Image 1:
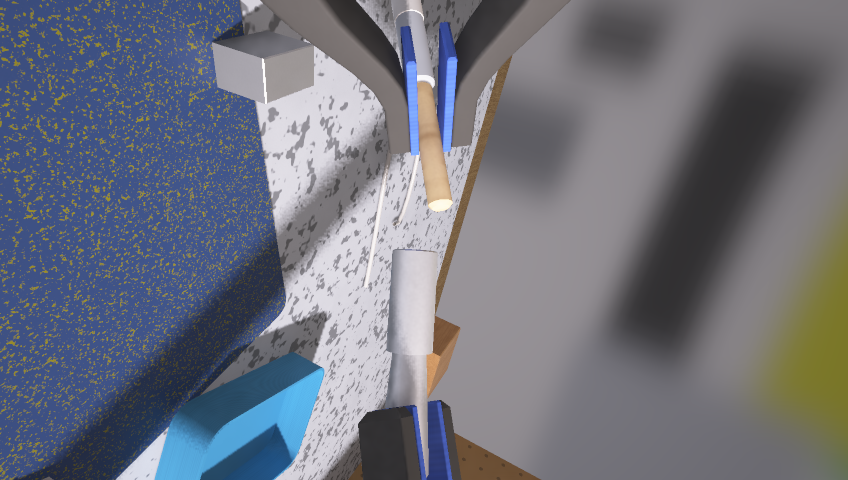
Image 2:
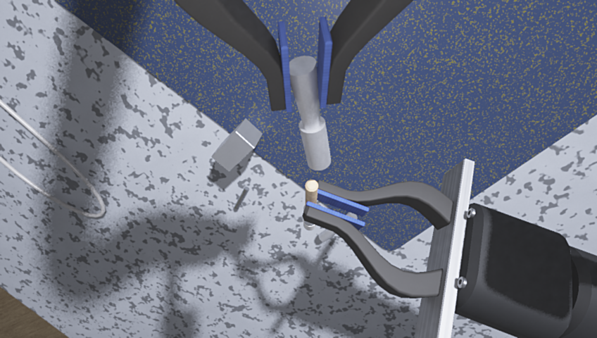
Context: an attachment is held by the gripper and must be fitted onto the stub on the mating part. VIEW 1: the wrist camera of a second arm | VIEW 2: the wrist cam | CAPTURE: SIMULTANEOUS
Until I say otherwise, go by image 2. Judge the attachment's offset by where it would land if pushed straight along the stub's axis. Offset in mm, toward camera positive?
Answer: -7.2 mm

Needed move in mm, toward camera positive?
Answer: 7.2 mm

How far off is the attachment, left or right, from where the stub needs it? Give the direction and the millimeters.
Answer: 2.6 mm right

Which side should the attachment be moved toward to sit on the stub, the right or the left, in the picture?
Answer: left

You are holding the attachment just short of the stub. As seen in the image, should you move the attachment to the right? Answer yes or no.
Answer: No

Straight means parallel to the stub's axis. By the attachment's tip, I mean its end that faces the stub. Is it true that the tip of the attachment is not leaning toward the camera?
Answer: No

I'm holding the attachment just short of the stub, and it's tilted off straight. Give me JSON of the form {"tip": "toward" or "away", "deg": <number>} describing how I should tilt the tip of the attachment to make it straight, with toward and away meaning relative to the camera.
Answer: {"tip": "away", "deg": 14}

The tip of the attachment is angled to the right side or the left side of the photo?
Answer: It is angled to the right side.

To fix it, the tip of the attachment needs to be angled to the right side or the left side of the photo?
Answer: It needs to be angled to the left side.
